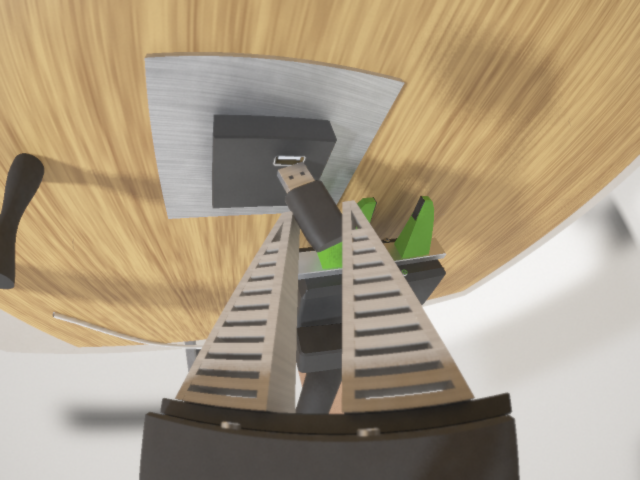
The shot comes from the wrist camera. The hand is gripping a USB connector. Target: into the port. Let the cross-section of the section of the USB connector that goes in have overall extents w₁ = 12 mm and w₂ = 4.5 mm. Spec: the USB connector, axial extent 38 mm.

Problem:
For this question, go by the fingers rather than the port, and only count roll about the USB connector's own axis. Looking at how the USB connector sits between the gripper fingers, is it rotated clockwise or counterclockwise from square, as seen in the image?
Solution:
Clockwise

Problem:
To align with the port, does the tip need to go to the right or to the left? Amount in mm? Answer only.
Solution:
Right, 1 mm

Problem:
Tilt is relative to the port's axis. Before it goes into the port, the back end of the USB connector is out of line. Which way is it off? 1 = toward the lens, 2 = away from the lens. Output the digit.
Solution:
2

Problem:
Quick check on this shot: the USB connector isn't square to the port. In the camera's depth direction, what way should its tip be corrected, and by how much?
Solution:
Away from the camera, 12°

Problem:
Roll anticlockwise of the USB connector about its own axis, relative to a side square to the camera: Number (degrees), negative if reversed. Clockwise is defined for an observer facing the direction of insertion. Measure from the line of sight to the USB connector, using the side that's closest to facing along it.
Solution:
-24

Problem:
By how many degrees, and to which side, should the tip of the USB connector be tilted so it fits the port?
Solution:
15° to the right

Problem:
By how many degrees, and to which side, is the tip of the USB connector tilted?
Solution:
15° to the left

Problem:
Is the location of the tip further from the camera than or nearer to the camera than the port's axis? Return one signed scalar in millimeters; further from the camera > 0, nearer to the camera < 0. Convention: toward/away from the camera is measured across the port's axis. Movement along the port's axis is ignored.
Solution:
1
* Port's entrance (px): [289, 160]
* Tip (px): [289, 168]
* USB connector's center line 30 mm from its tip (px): [324, 226]
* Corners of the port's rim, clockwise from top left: [276, 156], [304, 157], [301, 165], [274, 164]
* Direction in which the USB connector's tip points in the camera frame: [-0.49, -0.84, 0.22]
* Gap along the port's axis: 4 mm
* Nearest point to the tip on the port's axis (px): [290, 166]
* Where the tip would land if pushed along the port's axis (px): [288, 162]
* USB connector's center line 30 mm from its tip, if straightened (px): [303, 227]
